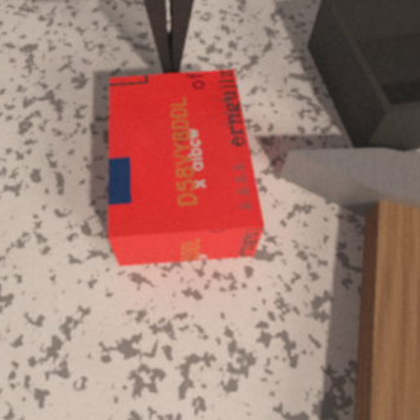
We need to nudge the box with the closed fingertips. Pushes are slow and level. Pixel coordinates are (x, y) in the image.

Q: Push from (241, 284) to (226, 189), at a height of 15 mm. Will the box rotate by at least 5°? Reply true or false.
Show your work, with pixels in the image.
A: In the image, it goes mostly up.
The center of mass is at (178, 163). Projected to the push's height, it's at (178, 168).
The push's line passes right of the center of mass.
Pushing up, right of the center of mass, turns it counterclockwise.
Answer: true
